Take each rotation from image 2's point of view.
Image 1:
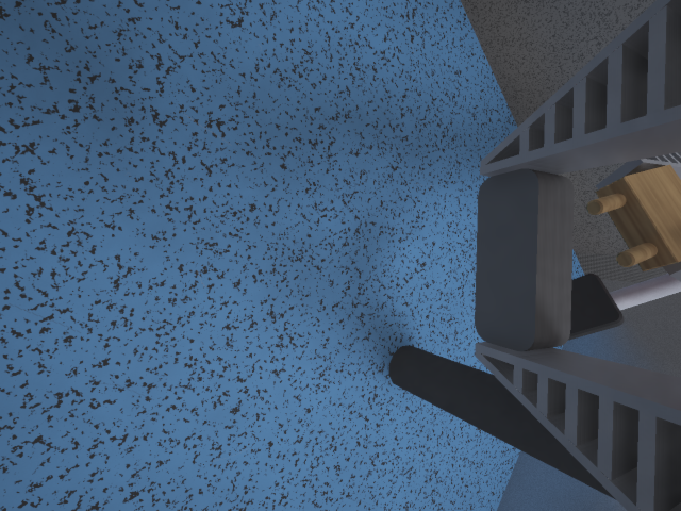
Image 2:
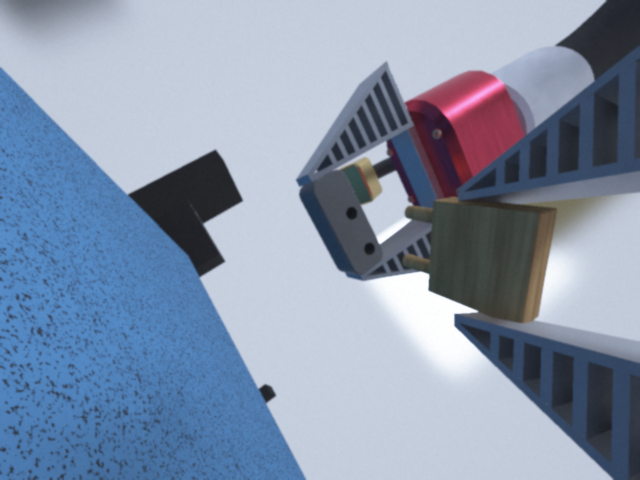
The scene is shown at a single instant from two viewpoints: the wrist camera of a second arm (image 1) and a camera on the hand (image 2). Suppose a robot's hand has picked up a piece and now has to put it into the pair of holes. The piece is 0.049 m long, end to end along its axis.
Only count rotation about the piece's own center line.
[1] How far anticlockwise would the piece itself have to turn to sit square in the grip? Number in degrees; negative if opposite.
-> -14
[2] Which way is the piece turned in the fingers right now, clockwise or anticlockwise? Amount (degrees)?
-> anticlockwise, 14°
